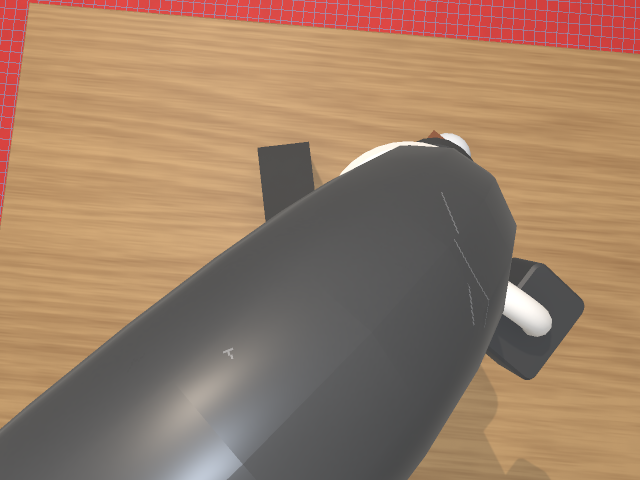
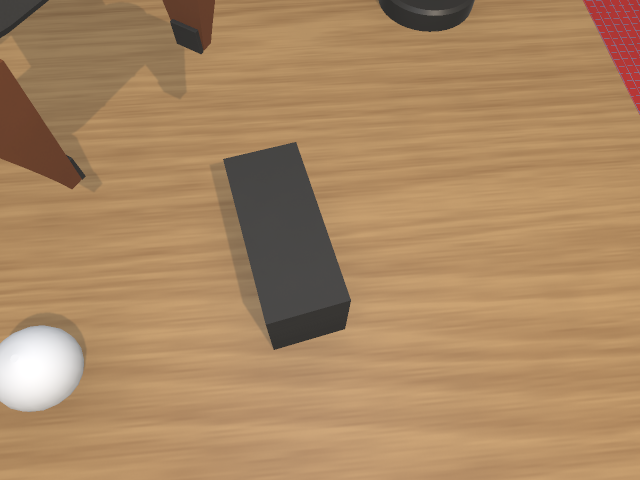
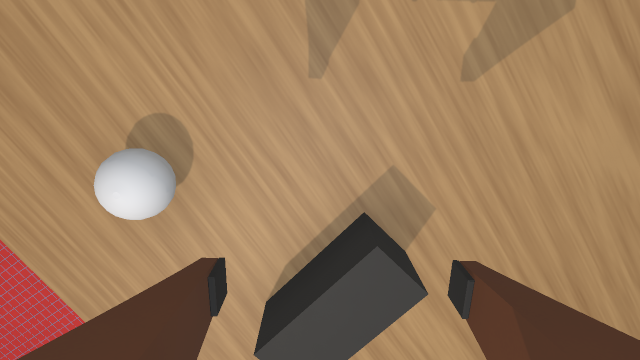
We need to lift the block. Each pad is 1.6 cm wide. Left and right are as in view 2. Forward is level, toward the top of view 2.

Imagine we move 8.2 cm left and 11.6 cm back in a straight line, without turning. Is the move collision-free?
Yes.
